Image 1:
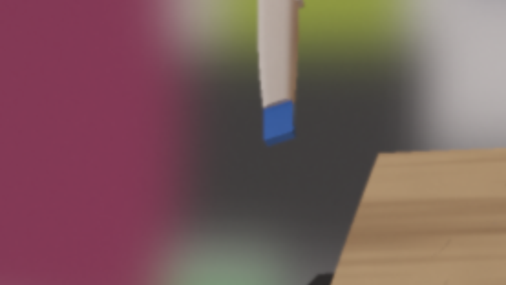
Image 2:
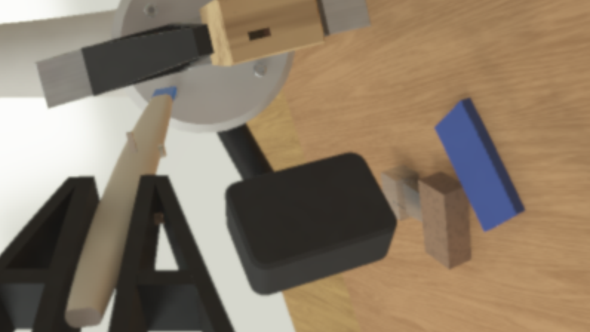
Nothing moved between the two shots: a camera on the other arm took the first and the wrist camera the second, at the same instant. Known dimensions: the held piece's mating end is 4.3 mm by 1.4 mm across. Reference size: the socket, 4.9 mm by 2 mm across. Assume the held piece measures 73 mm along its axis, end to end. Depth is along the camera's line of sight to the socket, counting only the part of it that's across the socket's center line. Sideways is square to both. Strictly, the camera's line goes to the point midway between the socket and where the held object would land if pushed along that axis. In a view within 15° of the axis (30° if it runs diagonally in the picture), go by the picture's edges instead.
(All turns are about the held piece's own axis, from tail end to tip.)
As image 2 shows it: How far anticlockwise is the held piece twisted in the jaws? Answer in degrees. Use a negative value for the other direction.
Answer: +8.7
